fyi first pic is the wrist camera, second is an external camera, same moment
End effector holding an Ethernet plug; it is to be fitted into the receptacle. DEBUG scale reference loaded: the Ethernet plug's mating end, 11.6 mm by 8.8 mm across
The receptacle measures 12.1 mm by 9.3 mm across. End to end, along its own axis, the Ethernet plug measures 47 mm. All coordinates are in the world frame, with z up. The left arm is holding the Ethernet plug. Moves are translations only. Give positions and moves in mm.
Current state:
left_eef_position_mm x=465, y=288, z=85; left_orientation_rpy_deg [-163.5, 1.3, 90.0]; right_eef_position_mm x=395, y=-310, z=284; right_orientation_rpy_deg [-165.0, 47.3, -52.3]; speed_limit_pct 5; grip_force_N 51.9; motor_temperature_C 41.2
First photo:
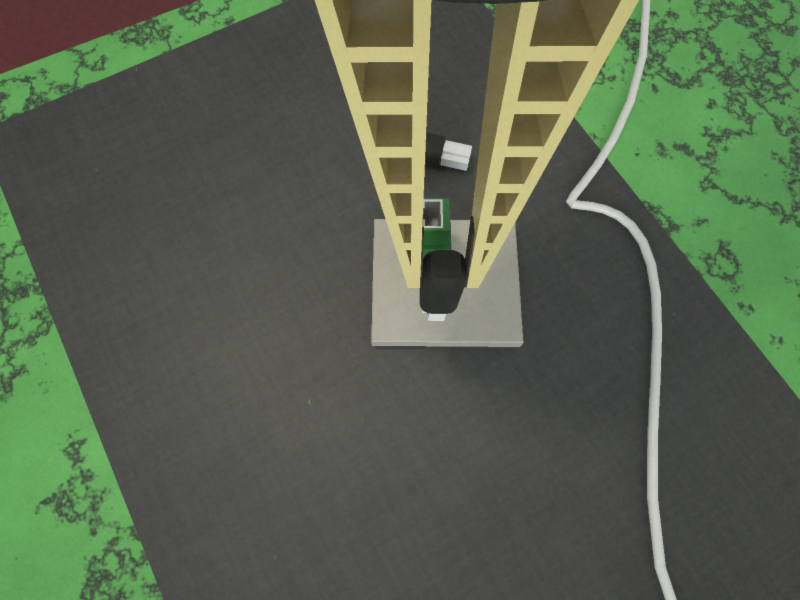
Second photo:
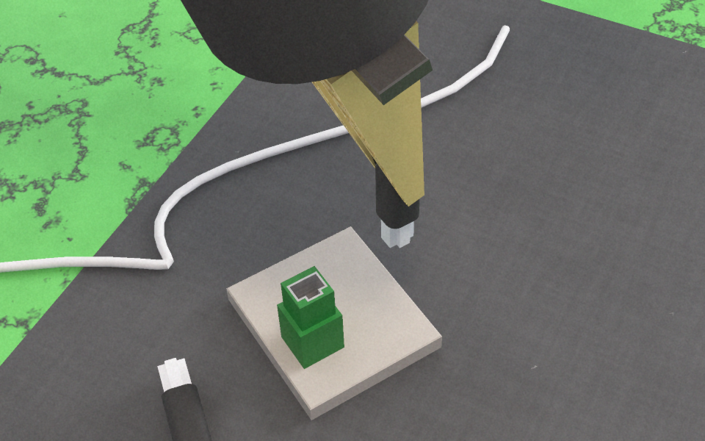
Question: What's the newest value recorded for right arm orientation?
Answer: [-165.0, 47.3, -52.3]
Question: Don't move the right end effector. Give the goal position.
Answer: x=395, y=-310, z=284
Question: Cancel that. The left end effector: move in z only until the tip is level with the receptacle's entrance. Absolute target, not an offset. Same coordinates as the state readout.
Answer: x=465, y=288, z=84
